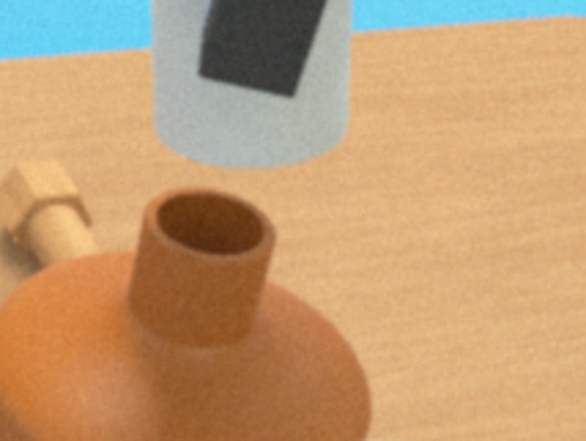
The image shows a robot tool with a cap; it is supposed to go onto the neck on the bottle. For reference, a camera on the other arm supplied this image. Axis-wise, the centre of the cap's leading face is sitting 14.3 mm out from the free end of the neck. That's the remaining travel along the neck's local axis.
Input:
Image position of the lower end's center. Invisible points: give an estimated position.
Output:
(250, 126)
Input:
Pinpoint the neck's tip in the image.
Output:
(210, 223)
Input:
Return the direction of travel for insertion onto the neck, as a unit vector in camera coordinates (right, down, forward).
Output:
[-0.13, 0.80, 0.58]
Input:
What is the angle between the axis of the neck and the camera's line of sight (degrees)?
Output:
57 degrees
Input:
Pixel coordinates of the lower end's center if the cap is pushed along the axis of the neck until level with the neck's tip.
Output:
(227, 225)
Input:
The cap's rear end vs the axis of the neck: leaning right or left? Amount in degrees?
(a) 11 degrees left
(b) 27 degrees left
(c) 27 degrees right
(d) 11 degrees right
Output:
a
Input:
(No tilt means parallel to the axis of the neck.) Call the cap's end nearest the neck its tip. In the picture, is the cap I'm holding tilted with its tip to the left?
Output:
No
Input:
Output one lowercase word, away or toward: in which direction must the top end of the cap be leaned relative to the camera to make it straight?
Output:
toward
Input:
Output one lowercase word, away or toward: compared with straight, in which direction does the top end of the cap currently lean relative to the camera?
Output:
away
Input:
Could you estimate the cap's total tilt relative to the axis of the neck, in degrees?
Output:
12 degrees
